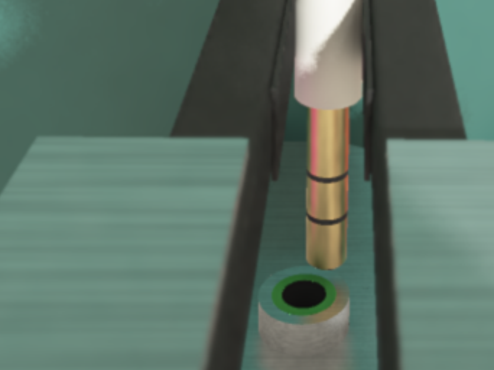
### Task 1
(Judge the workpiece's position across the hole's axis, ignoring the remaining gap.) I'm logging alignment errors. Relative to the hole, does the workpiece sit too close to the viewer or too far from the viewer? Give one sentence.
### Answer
It sits too far from the viewer.
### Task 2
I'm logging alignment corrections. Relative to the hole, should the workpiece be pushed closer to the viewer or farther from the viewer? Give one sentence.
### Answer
It should be pushed closer to the viewer.
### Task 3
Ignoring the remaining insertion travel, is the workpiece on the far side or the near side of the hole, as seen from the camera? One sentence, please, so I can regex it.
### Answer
It is on the far side.
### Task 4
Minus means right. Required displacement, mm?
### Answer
3.5 mm
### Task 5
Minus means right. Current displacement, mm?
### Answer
-3.5 mm
